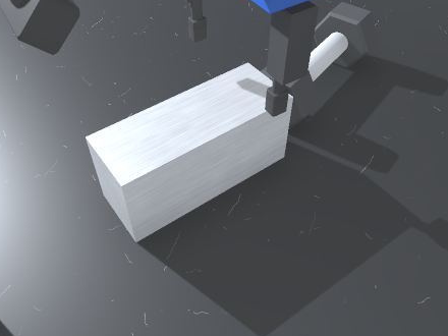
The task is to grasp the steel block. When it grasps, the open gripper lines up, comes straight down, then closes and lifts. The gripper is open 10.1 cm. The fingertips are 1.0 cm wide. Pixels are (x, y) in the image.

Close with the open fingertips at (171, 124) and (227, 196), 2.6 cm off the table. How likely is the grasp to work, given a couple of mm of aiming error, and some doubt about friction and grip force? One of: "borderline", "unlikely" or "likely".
unlikely
